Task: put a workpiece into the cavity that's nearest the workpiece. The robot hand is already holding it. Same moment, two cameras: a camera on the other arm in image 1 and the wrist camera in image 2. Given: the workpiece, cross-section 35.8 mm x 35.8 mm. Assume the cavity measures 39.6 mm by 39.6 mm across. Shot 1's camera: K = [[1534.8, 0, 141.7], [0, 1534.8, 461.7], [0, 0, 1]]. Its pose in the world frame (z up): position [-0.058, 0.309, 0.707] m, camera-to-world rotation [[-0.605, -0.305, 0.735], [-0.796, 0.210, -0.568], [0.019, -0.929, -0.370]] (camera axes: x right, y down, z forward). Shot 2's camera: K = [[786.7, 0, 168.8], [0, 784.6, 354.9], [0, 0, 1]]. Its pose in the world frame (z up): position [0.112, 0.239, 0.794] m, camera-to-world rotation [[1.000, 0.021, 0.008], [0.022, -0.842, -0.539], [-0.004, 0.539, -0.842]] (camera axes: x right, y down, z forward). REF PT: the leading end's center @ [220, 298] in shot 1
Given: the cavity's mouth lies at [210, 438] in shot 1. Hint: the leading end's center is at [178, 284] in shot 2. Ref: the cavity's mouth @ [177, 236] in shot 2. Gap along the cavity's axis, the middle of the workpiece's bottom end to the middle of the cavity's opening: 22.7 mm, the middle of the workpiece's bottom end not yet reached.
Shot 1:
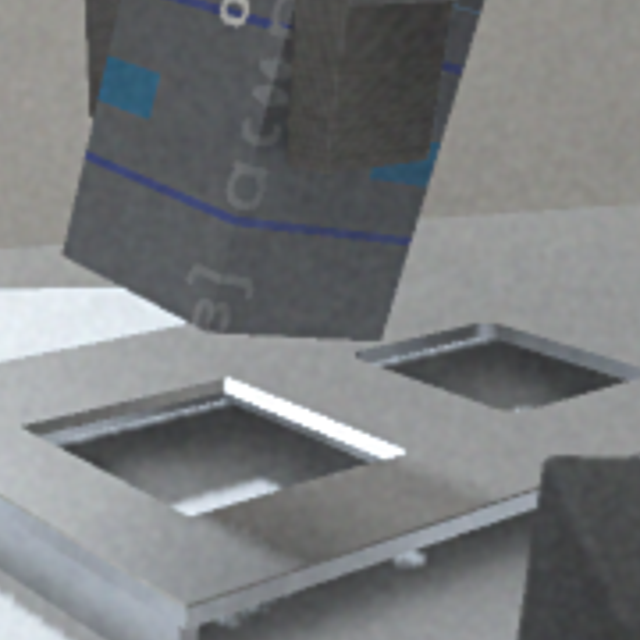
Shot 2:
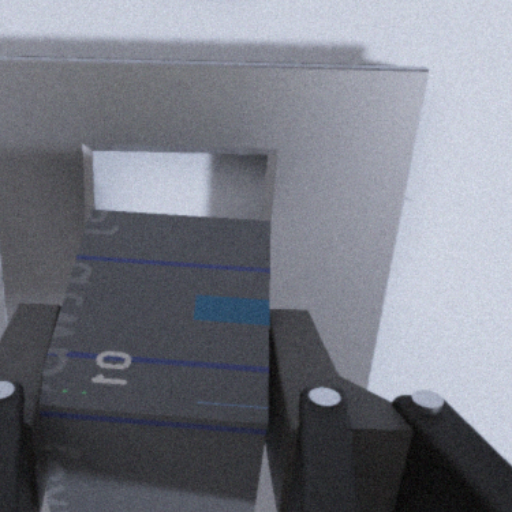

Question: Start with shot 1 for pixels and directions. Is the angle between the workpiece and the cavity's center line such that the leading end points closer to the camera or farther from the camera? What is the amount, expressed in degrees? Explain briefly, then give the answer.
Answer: If it were straight, the workpiece would be seen about 74° from end-on
It's seen about 79° from end-on
Its back end leans 79 - 74 = 5° farther from the camera, so its leading end points closer to the camera
Answer: closer, 5 deg
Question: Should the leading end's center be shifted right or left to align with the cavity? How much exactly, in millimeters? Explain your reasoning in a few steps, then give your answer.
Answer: Leading end at [220, 298], cavity at [210, 438]
Gap along the axis ≈ 22.7 mm
Pushed straight in, it lands at [215, 437]
Its miss has a component of 4.9 px right
Scale that way ≈ 6.32 px/mm
Offset = 4.9 / 6.32 = 0.8 mm
Answer: left, 0.8 mm
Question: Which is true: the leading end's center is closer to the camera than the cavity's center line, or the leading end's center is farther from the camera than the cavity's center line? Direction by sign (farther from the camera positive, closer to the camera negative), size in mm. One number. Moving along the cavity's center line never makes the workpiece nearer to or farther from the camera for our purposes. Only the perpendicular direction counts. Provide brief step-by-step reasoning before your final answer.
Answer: Shot 1: leading end at [220, 298], cavity at [210, 438]
Shot 2: leading end at [178, 284], cavity at [177, 236]
Let g be the gap along the axis, d the offset away from shot 1's camera, and s the offset to the right in shot 1
s ≈ 0.8 mm
In shot 1 it looks 21.5 mm out along the axis: 0.94 g + 0.35 d = 21.5
In shot 2 it looks 0.0 mm across the axis (right is positive): 0.73 d - 0.68 s = 0.0
Solving: g = 22.6 mm, d = 0.7 mm
Answer: 0.7
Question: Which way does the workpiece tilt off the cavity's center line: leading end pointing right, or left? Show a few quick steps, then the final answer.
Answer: Leading end at [220, 298]
30 mm back along its center line: [272, 104]
If it were straight, that would be at [228, 99]
The difference has a component of 44.6 px right
At about 6.84 px/mm, that's 44.6 / 6.84 = 6.5 mm
Its back end leans asin(6.5 / 30) = 13° that way, so its leading end points left
Answer: left
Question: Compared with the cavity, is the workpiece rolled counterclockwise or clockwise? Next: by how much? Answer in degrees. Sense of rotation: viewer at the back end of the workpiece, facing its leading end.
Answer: 0 deg
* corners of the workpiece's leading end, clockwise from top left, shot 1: [61, 255], [231, 271], [381, 342], [206, 333]
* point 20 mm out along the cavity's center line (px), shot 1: [214, 316]
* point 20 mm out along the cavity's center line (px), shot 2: [178, 274]
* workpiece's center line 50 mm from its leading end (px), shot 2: [151, 471]
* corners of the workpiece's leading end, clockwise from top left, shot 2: [91, 208], [270, 220], [254, 350], [100, 338]
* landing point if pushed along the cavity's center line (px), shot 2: [177, 240]
